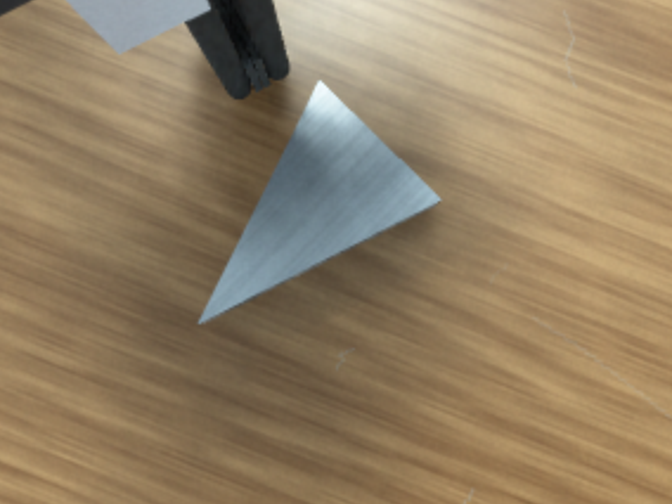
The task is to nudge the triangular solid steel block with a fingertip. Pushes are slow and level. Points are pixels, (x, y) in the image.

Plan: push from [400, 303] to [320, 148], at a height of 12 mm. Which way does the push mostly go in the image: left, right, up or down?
up

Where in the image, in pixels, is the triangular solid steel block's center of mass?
[321, 204]

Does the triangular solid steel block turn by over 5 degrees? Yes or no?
Yes
